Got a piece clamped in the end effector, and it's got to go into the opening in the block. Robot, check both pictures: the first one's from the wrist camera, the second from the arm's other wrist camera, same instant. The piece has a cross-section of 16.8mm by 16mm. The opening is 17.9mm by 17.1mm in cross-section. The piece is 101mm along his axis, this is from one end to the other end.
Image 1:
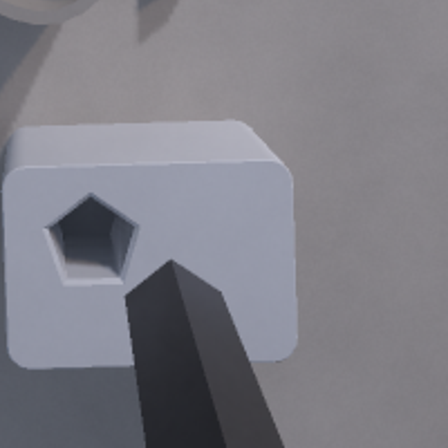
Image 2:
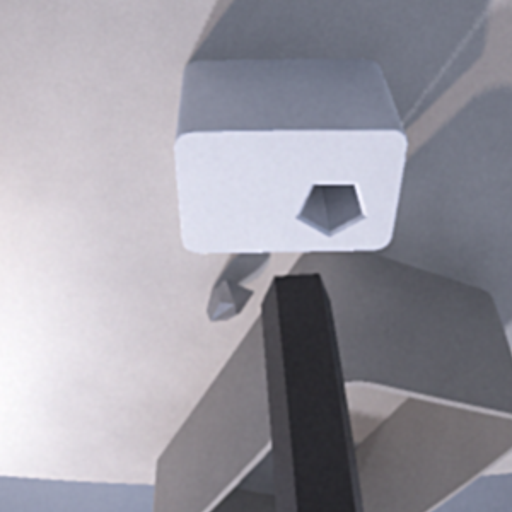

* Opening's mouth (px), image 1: x=92, y=243
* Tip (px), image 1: x=173, y=309
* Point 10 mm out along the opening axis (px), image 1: x=94, y=260
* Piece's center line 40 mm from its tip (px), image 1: x=202, y=419
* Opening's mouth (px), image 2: x=332, y=208
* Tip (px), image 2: x=296, y=295
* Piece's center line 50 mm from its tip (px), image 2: x=319, y=488
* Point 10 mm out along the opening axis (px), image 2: x=336, y=233
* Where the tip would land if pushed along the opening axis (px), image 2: x=287, y=206
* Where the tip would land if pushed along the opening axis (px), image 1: x=152, y=246

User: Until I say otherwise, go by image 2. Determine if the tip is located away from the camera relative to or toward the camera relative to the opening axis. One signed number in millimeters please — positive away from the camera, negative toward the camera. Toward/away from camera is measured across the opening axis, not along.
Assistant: -3

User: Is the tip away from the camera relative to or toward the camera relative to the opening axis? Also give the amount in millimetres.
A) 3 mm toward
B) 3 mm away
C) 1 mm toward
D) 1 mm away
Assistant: A

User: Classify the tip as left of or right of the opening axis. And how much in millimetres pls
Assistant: Left, 12 mm

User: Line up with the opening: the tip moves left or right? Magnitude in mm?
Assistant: Right, 12 mm

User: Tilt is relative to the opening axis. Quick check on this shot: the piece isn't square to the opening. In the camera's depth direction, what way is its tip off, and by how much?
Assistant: Toward the camera, 2°

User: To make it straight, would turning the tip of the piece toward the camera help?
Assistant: No

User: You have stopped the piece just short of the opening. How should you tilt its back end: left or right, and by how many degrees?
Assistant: Left, 2°

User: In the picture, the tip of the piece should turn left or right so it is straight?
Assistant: right
